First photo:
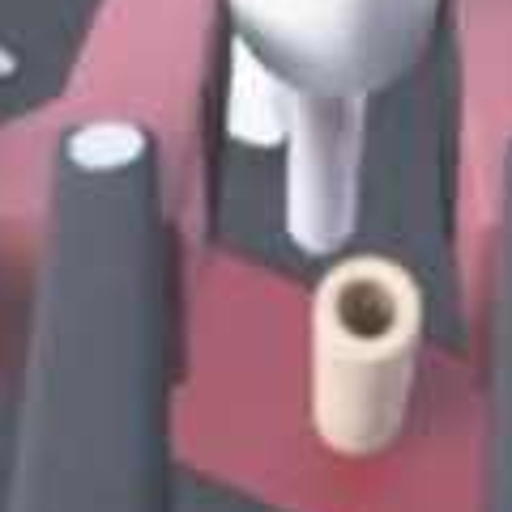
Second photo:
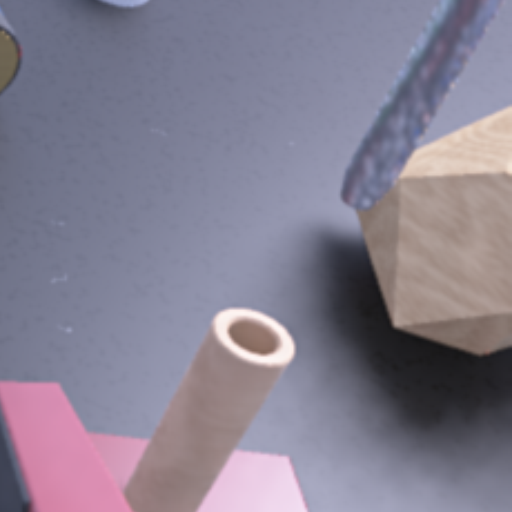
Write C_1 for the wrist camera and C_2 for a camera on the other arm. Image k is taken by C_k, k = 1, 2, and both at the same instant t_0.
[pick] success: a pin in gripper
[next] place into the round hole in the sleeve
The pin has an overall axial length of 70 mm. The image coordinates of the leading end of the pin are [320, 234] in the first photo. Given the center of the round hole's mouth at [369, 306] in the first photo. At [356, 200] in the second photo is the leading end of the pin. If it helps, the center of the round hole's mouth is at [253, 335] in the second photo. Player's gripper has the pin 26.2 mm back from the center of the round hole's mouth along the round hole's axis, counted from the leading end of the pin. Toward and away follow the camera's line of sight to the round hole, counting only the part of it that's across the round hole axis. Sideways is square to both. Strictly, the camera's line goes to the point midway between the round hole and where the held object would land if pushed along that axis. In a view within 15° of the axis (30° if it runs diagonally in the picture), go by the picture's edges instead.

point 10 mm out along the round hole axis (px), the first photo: [371, 279]
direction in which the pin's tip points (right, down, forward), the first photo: [-0.03, 0.56, 0.83]
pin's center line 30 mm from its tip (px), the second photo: [461, 18]
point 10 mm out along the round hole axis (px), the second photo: [279, 290]
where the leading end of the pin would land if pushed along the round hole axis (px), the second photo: [281, 326]
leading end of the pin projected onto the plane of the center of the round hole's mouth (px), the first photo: [318, 311]

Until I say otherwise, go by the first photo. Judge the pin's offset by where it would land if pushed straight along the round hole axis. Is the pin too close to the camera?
Yes.

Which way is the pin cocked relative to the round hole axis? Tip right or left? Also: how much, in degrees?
left, 1°
